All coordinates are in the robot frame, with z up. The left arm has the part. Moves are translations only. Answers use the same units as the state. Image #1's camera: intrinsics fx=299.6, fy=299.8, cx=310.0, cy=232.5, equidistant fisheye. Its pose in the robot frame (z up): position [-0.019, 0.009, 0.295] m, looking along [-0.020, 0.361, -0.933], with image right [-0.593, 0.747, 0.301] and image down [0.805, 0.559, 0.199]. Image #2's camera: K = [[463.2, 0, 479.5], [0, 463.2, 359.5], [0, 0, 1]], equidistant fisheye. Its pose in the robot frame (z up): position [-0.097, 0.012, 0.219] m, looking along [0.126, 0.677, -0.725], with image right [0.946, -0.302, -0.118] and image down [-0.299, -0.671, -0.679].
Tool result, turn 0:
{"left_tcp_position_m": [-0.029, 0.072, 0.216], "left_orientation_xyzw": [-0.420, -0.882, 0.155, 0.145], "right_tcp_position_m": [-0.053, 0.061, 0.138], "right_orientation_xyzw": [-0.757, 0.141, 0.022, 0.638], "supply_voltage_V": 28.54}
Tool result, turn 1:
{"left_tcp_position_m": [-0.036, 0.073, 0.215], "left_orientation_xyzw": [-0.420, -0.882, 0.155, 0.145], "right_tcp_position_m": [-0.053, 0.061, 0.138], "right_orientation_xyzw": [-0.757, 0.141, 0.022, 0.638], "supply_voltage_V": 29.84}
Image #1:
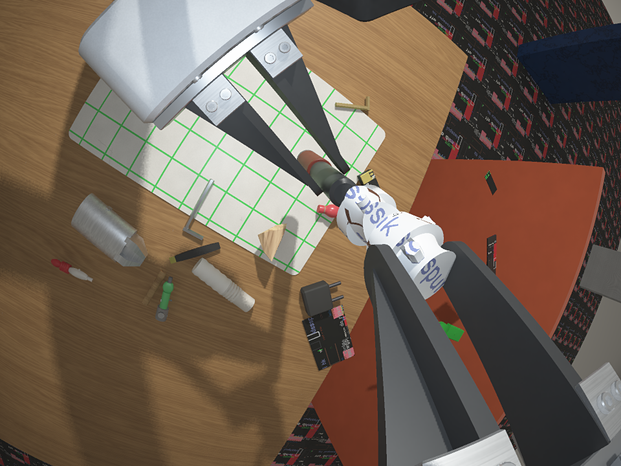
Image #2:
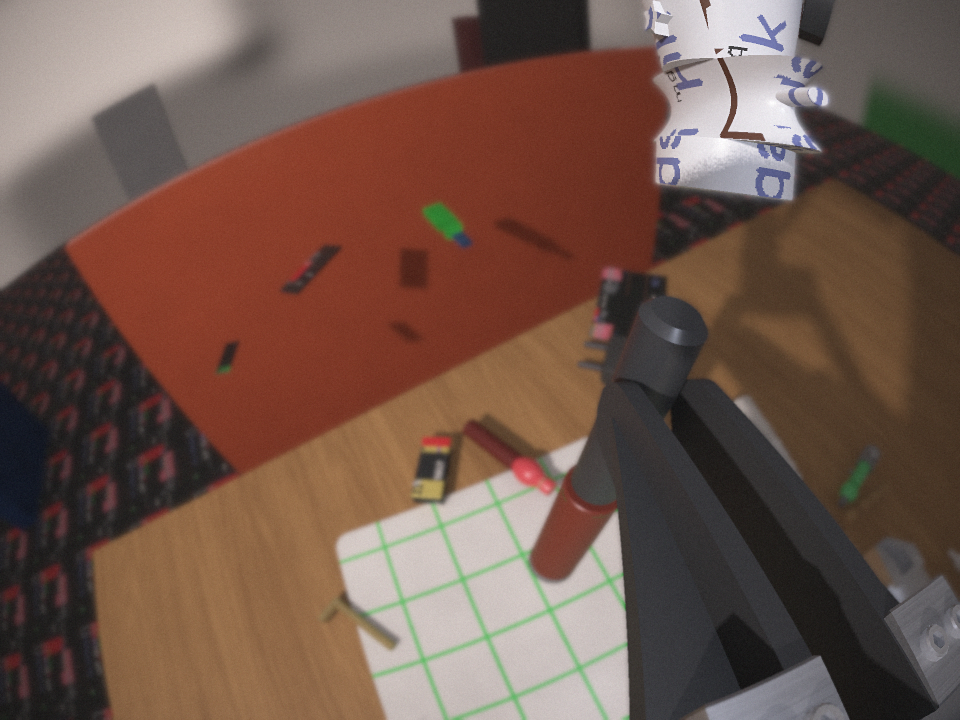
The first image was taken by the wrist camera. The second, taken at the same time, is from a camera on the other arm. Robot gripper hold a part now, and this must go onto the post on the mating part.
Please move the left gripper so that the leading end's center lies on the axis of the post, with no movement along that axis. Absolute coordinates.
[-0.036, 0.073, 0.215]

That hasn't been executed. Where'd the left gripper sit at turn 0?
[-0.029, 0.072, 0.216]
